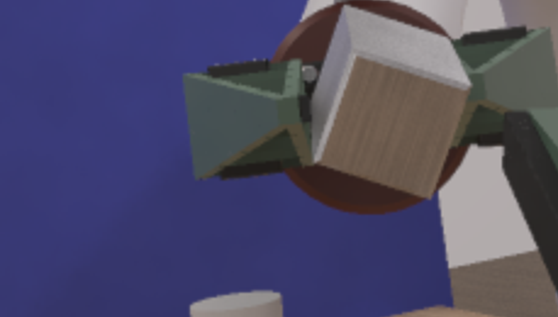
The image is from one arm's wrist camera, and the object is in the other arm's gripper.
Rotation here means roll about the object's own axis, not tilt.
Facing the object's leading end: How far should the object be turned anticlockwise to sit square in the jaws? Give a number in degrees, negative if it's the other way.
26
